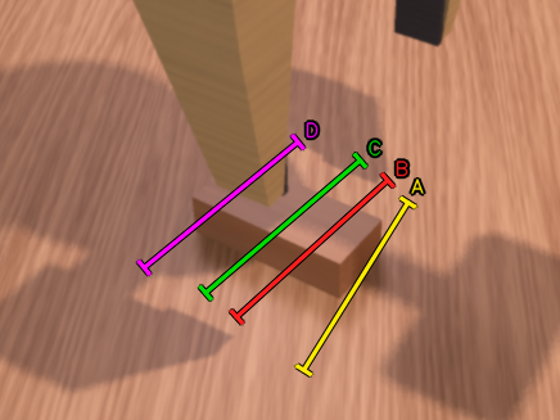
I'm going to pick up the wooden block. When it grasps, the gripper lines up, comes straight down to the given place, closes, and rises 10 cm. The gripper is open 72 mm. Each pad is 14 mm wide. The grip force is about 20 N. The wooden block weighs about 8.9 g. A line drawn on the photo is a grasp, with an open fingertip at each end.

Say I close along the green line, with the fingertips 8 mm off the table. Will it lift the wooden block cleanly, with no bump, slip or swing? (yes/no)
yes
